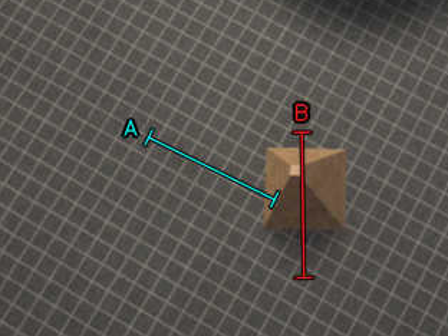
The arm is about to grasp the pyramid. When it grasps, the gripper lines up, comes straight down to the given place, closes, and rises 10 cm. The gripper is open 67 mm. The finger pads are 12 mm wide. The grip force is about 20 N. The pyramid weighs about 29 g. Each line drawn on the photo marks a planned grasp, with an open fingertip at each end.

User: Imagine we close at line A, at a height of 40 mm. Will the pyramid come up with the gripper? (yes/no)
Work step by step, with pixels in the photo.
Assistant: Open fingertips: (148, 137) and (274, 199)
Way in: a finger hits the pyramid at (283, 187).
Answer: no
